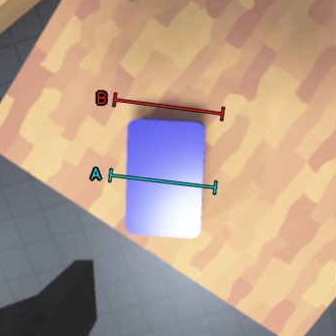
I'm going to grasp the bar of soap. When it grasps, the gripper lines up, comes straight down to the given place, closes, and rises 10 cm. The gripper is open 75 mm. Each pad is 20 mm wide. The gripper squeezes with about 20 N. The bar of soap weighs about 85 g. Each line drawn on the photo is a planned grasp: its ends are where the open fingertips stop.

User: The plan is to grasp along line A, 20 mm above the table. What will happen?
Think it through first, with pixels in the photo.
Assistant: Open fingertips: (110, 175) and (215, 187)
Way in: clear.
The fingers overlap it by 4 mm from their tips.
Width at the pads: 53 mm
Once gripped, the pads press on it head-on.
Weight: about 85 g
Center of mass: (166, 176), 2 mm horizontally from the middle of where it's gripped
The pads can hold that.
Answer: It's held firmly, and lifts cleanly.
